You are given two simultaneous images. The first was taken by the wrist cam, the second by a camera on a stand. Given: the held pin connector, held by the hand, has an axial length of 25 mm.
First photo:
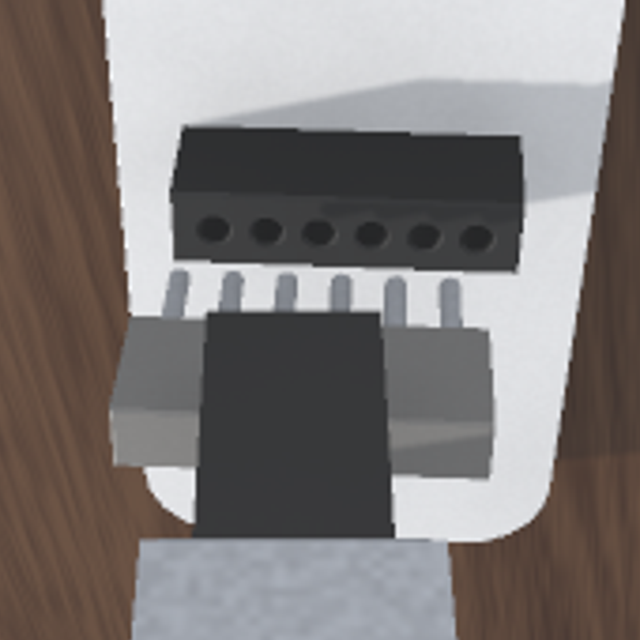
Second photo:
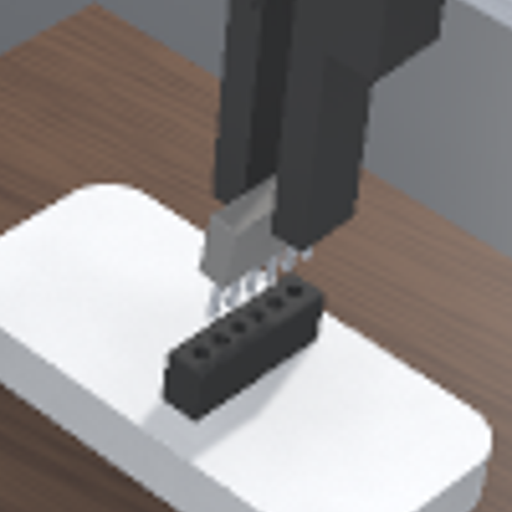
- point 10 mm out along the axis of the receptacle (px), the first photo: (341, 300)
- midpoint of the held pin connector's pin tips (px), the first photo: (314, 282)
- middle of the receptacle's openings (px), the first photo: (345, 235)
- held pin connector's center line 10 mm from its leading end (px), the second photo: (269, 245)
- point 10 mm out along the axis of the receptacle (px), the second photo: (254, 279)
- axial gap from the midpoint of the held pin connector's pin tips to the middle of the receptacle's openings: 7 mm
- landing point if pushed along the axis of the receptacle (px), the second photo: (254, 312)
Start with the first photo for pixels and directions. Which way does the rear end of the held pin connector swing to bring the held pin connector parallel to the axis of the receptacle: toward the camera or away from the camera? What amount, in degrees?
5 degrees away
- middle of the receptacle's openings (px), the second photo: (247, 321)
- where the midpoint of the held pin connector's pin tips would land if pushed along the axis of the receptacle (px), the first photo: (317, 240)
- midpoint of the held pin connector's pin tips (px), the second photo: (259, 285)
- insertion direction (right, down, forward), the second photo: [-0.05, 0.73, 0.69]
